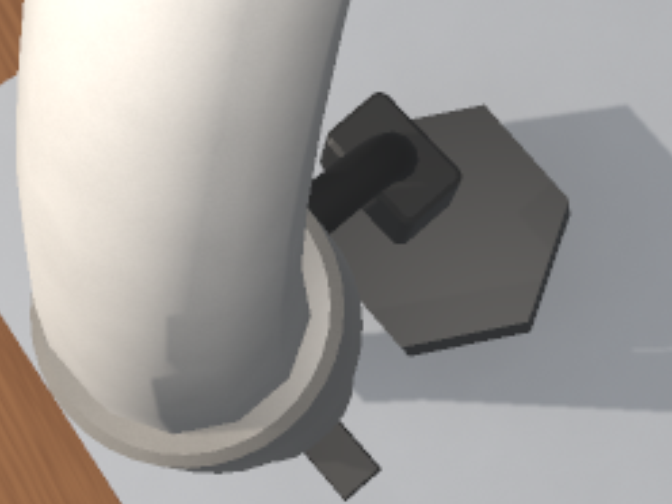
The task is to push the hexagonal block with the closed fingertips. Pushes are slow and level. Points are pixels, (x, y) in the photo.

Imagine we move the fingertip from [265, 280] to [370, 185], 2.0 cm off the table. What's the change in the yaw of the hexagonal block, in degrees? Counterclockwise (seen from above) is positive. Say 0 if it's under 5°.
-26
